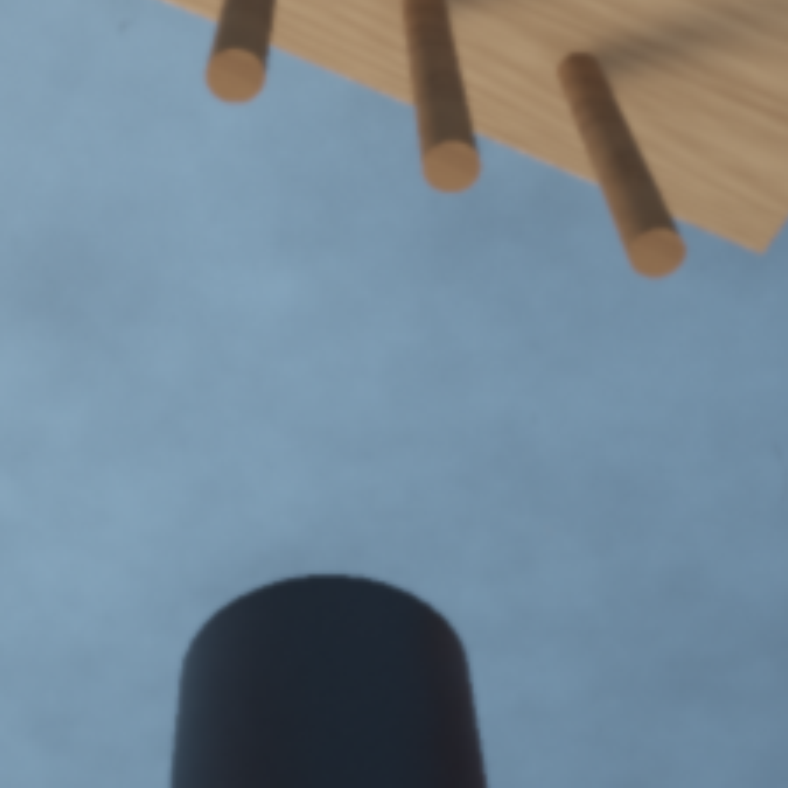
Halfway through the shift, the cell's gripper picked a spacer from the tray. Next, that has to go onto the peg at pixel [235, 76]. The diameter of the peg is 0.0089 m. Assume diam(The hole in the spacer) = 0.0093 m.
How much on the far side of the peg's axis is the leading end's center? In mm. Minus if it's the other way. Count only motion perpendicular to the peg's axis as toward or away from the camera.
6.3
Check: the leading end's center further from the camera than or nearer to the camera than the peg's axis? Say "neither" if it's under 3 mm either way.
Further
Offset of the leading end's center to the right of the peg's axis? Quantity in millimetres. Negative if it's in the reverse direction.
14.9
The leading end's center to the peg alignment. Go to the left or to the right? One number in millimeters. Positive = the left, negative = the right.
14.9
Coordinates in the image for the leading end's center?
[325, 680]
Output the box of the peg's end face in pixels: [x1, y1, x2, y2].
[204, 49, 265, 104]
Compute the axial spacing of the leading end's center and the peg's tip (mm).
88.1
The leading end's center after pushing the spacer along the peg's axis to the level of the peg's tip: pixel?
[332, 125]
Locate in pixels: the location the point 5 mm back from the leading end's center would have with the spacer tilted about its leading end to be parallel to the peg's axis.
[324, 743]
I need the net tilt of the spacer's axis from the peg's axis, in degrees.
2
